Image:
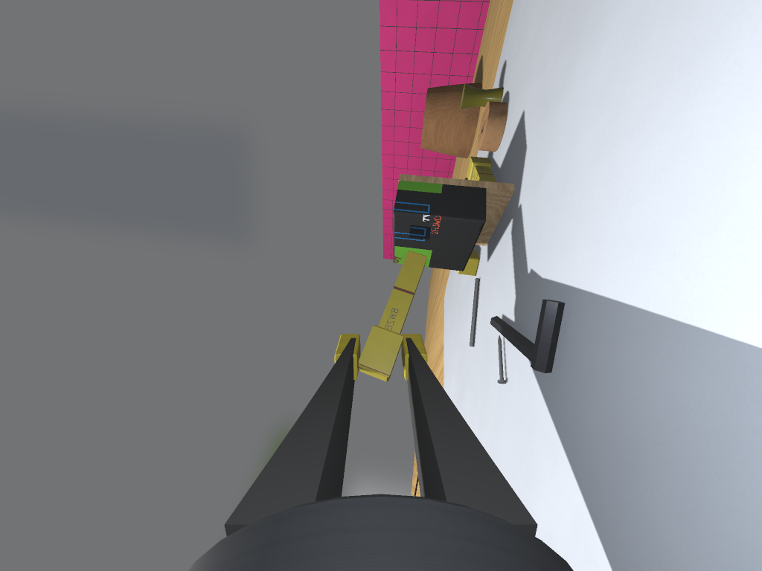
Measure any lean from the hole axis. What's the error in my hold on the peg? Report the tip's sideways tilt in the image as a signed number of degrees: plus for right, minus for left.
11°

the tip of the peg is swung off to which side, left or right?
right

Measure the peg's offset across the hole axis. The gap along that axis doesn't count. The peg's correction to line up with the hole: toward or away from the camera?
Away
